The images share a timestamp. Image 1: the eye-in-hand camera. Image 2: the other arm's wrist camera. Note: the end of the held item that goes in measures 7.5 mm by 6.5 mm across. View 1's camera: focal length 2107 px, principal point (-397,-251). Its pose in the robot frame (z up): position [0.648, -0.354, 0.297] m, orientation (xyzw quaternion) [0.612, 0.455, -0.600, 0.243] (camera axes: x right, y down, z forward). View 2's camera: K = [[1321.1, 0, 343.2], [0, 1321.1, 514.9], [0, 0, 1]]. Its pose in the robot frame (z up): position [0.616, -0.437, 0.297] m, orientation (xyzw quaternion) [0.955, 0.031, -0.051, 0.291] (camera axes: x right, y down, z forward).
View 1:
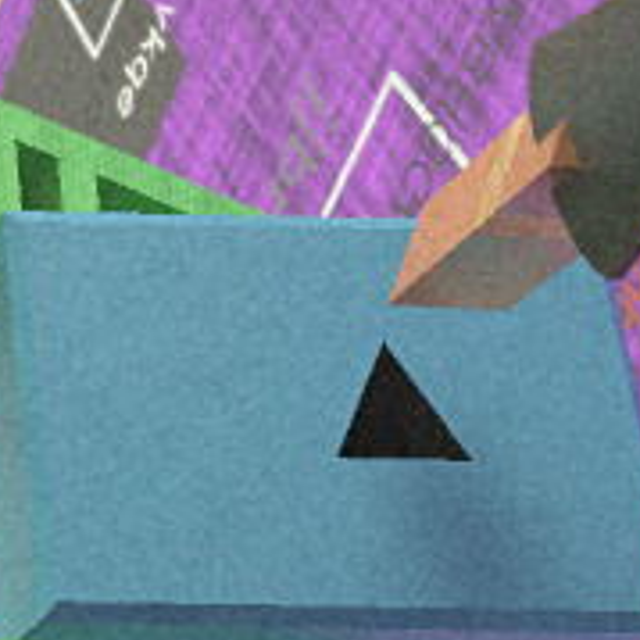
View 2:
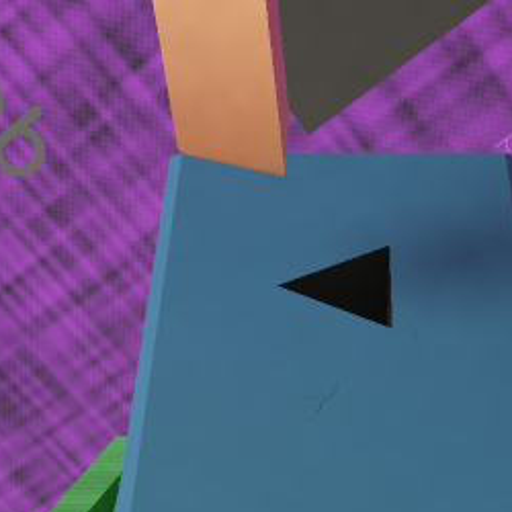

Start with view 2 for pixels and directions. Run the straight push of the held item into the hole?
Not yet. Tilt the held item's tail end 4 degrees right and 6 degrees to the near side, pivoting on its tip. Shift the held item 6.1 mm right. Then push it straight in.
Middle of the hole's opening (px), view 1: (397,419)
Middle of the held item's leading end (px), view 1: (436,275)
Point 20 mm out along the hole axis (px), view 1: (521,329)
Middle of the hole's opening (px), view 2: (352,285)
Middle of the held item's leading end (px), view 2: (251,149)
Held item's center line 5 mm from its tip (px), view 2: (240,67)
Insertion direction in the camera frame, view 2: [0.00, 0.66, 0.75]
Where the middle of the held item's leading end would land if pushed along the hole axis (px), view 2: (259,285)
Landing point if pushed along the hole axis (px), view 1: (380,322)
